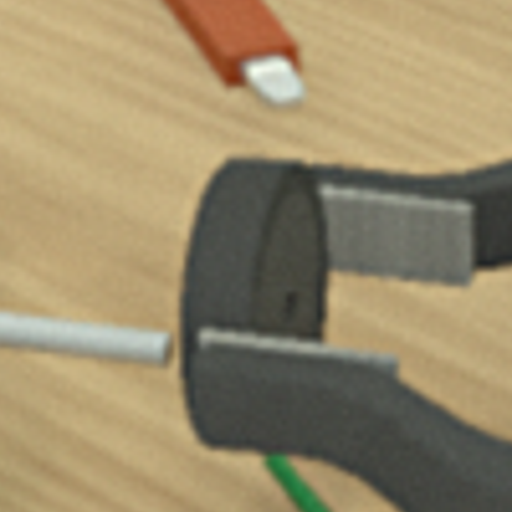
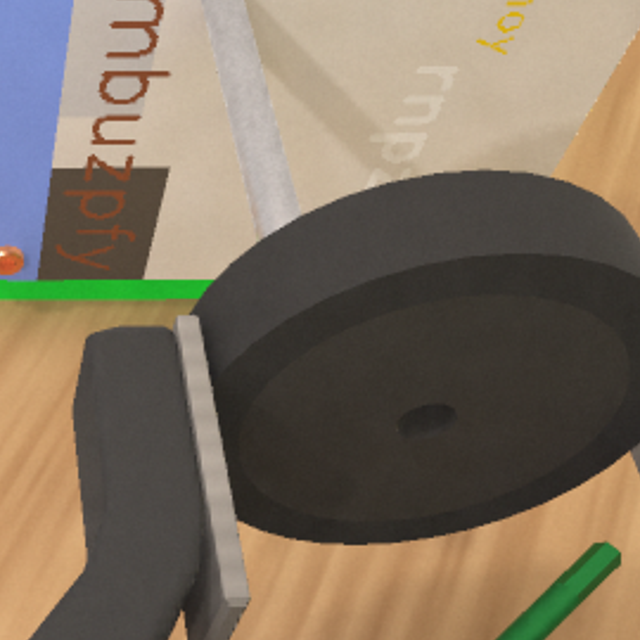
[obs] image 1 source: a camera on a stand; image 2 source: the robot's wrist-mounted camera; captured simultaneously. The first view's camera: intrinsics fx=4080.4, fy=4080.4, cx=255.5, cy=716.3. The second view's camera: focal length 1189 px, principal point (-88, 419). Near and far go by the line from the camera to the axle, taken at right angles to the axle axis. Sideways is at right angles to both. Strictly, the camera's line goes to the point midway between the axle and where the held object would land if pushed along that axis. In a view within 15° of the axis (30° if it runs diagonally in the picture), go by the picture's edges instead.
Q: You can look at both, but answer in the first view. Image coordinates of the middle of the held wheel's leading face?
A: (220, 303)

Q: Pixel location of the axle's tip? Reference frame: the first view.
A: (169, 351)

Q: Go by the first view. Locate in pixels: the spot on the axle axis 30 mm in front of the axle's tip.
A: (384, 377)

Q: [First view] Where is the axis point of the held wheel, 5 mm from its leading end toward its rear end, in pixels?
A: (256, 305)

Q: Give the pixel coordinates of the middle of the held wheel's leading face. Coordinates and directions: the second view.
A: (397, 335)

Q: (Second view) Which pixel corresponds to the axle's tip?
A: (303, 321)

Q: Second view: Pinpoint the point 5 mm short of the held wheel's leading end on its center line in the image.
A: (411, 378)

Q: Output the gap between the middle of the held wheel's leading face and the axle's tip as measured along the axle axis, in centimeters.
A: 0.56 cm

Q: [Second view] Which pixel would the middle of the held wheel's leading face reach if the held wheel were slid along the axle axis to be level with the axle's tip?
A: (382, 288)

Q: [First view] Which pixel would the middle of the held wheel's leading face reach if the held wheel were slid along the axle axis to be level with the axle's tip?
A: (180, 298)

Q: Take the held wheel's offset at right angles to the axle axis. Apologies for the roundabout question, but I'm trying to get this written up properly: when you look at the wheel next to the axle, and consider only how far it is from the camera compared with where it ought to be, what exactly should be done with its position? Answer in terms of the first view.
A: Move it closer to the camera

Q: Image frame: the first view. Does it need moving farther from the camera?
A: No.

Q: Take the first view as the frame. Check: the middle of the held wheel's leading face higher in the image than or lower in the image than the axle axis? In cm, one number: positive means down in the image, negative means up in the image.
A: -0.72

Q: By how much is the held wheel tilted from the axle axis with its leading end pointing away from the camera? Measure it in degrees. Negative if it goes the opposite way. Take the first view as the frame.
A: 1

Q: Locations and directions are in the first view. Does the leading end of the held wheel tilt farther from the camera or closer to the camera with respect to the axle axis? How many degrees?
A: farther, 1°

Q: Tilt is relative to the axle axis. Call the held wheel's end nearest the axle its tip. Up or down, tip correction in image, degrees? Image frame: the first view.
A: Up 2°

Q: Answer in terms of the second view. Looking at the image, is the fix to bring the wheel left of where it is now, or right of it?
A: The fix is to bring it left.

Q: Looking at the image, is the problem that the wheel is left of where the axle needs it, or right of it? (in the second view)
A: It's right of it.

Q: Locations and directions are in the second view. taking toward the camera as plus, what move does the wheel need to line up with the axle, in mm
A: -1.7 mm

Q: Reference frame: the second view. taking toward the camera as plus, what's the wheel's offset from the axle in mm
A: +1.7 mm
